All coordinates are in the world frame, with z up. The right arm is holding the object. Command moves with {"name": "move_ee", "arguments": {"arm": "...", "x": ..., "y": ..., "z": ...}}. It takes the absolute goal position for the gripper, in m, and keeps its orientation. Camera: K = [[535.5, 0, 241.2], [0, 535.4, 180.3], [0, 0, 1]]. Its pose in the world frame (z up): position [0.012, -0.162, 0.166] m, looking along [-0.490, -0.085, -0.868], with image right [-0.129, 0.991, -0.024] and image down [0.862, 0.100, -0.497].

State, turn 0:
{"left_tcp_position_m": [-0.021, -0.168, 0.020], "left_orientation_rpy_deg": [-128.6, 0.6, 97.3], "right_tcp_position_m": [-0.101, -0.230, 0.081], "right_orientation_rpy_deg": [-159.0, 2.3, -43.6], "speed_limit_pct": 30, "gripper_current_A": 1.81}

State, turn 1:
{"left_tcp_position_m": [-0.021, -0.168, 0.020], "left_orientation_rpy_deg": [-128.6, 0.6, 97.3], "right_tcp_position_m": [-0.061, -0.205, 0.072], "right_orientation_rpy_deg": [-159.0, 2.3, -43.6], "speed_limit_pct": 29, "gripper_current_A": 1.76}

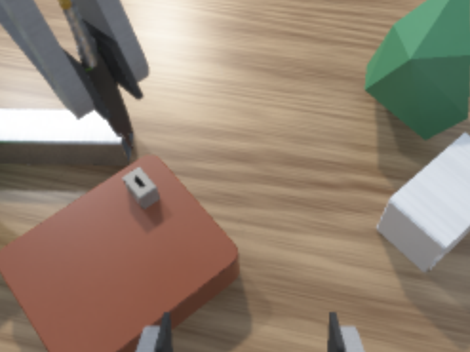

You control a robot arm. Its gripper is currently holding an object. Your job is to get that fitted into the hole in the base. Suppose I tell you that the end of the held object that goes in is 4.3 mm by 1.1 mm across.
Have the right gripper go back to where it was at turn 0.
{"name": "move_ee", "arguments": {"arm": "right", "x": -0.101, "y": -0.230, "z": 0.081}}
